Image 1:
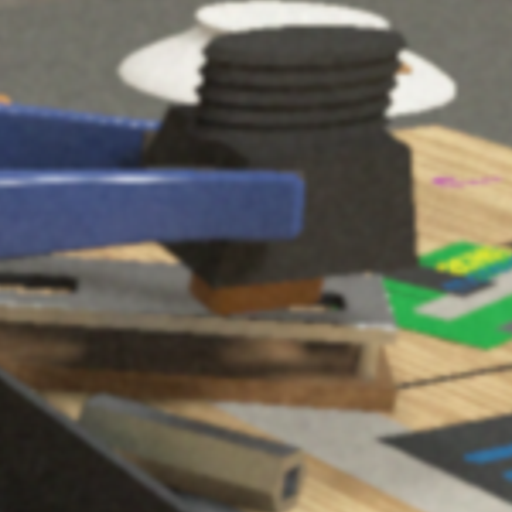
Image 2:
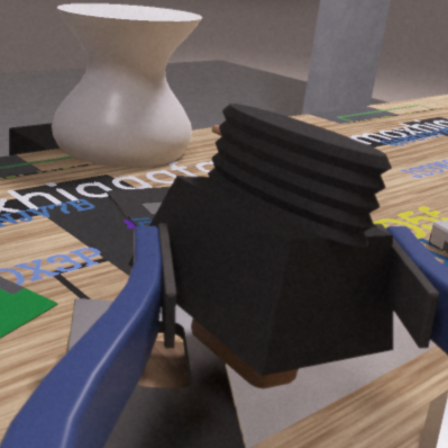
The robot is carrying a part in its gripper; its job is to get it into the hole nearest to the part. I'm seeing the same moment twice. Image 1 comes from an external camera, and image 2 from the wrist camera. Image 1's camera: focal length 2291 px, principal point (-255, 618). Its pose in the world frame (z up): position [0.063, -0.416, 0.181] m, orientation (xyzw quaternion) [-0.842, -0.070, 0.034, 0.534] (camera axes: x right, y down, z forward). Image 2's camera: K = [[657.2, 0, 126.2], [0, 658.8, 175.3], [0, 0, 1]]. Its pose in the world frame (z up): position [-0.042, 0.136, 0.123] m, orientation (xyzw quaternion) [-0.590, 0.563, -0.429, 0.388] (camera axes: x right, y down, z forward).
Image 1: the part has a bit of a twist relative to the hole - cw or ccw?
ccw
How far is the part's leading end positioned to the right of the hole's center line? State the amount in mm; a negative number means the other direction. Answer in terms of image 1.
-6.0
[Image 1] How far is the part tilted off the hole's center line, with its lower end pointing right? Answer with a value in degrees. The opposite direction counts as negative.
-5
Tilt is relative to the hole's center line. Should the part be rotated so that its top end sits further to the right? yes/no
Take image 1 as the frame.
no
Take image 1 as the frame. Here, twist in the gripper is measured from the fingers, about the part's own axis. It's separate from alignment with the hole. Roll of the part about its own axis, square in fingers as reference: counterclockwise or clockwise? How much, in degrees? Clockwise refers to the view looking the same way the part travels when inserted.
counterclockwise, 31°
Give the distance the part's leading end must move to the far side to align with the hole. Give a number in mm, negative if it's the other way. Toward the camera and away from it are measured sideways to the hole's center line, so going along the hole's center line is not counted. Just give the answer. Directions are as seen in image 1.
+20.4
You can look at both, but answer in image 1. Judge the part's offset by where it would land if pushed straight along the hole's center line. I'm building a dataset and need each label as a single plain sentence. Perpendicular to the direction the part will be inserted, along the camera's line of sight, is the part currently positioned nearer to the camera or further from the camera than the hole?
It is positioned nearer to the camera.
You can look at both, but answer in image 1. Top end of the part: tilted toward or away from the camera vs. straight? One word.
toward
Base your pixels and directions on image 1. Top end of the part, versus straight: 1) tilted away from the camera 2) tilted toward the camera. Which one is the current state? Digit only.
2
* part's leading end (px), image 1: (253, 297)
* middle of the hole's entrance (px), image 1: (279, 297)
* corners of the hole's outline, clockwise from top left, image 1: (212, 284), (343, 292), (349, 311), (214, 303)
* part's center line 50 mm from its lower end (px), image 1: (297, 86)
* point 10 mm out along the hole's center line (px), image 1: (284, 256)
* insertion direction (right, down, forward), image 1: [-0.02, 0.90, 0.43]
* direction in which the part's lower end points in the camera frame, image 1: [-0.07, 0.84, 0.54]
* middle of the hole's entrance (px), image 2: (159, 351)
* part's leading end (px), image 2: (239, 354)
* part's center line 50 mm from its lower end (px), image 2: (288, 170)
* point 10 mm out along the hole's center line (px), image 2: (163, 319)
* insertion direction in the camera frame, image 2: [-0.07, 0.94, 0.33]
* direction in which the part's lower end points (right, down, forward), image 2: [-0.19, 0.95, 0.25]
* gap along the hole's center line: 5.5 mm
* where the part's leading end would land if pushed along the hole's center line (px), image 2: (237, 373)
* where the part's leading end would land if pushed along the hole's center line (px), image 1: (250, 321)
